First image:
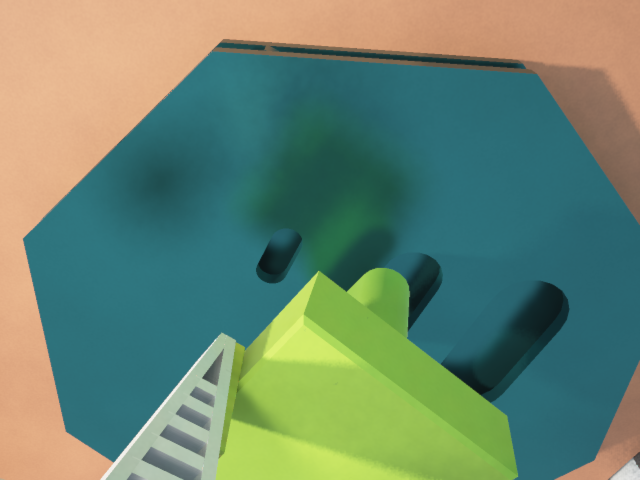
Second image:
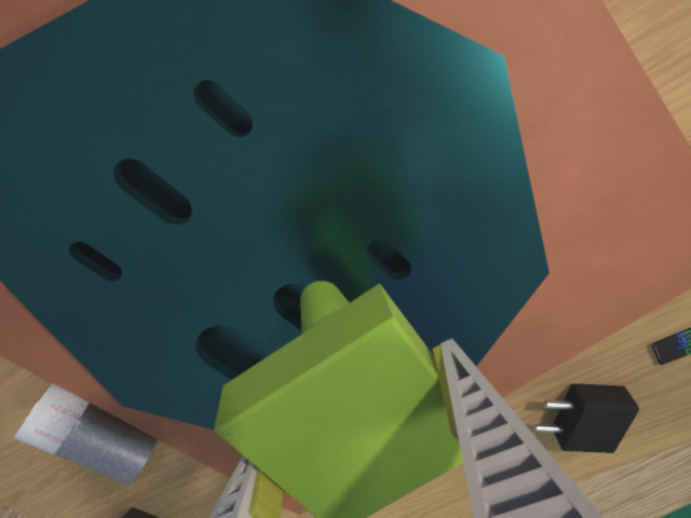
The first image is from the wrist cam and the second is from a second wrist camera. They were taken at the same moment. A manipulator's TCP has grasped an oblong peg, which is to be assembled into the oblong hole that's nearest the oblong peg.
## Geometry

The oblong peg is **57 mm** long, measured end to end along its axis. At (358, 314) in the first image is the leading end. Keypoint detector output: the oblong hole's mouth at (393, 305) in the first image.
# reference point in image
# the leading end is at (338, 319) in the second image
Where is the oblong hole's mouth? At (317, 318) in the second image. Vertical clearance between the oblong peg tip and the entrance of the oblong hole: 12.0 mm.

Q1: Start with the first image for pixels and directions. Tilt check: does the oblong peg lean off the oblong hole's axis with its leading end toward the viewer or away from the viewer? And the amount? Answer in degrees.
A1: away, 6°
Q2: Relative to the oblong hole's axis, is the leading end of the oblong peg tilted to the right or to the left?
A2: right
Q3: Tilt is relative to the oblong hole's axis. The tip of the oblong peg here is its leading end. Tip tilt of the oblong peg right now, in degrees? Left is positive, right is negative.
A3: -8°
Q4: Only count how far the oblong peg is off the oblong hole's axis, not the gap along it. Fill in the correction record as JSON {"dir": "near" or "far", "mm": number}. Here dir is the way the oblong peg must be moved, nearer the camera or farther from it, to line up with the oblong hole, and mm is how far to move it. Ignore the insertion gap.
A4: {"dir": "far", "mm": 6.9}
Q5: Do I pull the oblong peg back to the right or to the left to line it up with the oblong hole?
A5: right
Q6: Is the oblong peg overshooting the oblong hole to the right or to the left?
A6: left
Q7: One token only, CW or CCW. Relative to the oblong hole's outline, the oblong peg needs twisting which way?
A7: CCW
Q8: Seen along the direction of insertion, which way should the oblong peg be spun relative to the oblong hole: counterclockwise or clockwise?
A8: It should be spun counterclockwise.
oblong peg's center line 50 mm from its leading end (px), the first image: (332, 446)
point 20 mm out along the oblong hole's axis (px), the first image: (400, 348)
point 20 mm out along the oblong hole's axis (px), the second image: (313, 353)
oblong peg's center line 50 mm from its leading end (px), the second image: (357, 421)
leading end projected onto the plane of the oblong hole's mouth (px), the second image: (338, 299)
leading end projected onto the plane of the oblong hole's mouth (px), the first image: (356, 290)
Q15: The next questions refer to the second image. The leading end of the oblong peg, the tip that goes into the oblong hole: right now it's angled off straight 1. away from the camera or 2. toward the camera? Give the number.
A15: 1
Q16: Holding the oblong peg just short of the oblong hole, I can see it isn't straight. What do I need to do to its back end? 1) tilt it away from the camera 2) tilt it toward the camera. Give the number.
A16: 1
